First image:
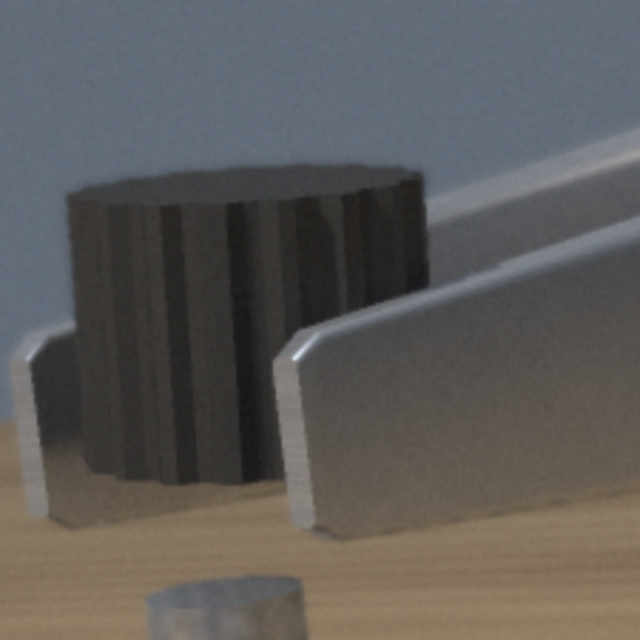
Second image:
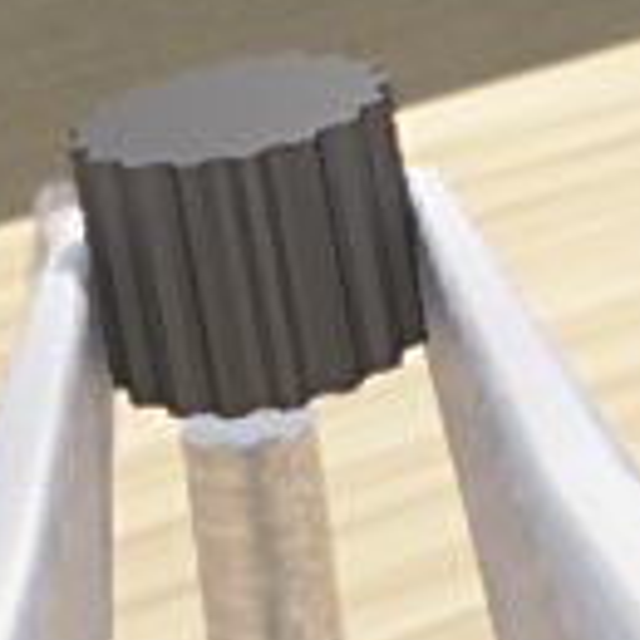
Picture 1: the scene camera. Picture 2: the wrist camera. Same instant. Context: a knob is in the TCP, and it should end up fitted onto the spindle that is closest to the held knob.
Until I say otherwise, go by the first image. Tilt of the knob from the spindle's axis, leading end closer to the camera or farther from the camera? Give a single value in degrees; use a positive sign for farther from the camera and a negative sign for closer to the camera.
1
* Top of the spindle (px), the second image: (247, 418)
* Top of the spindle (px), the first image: (223, 591)
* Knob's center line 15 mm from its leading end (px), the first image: (245, 184)
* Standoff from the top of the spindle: 6.5 mm
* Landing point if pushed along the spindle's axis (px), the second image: (285, 453)
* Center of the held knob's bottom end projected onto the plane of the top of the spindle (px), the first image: (274, 568)
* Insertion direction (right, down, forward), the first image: [0.10, 0.98, 0.20]
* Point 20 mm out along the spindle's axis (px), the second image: (206, 106)
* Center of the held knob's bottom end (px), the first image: (262, 453)
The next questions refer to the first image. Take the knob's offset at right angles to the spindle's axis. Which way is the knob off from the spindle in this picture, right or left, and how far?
Right, 2.9 mm
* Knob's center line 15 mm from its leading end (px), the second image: (228, 108)
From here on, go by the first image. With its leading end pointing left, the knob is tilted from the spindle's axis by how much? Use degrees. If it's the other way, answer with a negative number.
3
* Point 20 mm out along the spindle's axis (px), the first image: (184, 227)
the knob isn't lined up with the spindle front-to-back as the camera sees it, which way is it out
back, away from the camera
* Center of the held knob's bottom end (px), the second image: (271, 347)
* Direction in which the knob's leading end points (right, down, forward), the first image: [0.06, 0.97, 0.22]
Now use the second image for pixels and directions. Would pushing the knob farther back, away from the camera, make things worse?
No
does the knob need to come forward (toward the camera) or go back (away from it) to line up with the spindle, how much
back, 6.1 mm
